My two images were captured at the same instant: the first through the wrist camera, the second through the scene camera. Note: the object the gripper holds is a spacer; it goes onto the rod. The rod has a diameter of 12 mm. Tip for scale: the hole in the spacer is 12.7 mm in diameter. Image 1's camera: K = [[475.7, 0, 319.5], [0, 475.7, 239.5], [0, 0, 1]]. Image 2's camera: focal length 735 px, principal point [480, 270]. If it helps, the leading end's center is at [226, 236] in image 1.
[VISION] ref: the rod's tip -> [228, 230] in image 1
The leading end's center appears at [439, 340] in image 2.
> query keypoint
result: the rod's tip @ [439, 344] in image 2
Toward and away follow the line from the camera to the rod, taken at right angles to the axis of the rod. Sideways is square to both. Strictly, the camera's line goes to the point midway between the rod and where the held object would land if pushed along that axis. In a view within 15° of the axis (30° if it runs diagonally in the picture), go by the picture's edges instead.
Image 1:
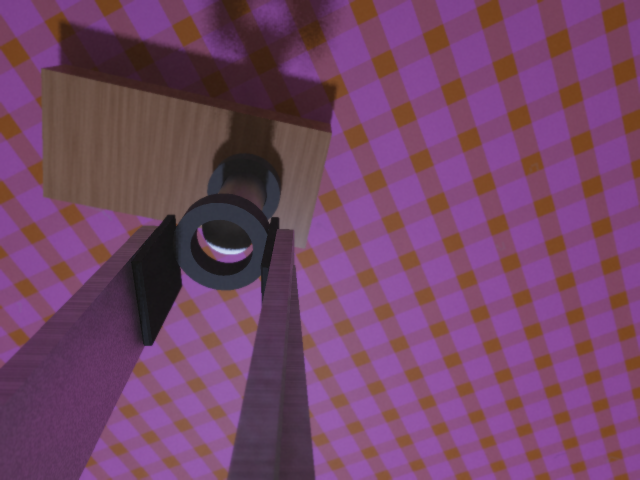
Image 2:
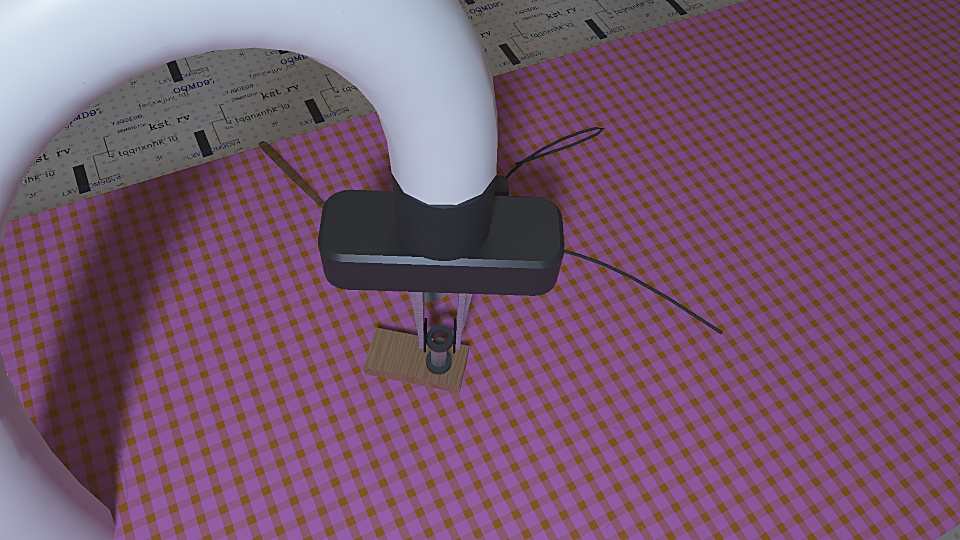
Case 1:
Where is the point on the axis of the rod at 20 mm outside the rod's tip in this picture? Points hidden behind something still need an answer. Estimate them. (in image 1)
[211, 272]
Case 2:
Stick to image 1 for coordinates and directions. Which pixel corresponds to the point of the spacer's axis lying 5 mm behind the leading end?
[222, 246]
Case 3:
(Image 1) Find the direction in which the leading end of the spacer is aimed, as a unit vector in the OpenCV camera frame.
[-0.01, -0.41, 0.91]
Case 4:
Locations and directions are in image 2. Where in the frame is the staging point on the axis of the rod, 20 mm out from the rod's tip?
[439, 331]
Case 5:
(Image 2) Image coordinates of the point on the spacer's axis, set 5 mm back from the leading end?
[439, 337]
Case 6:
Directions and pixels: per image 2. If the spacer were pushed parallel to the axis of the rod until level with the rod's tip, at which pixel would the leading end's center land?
[439, 343]
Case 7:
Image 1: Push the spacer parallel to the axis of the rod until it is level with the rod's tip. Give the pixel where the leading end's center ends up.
[230, 227]
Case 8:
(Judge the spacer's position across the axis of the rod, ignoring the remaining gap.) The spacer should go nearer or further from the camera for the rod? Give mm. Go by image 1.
Further, 1 mm.
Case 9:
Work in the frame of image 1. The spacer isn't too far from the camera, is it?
No, it isn't.
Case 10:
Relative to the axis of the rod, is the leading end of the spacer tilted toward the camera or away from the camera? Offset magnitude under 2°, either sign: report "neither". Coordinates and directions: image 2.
neither
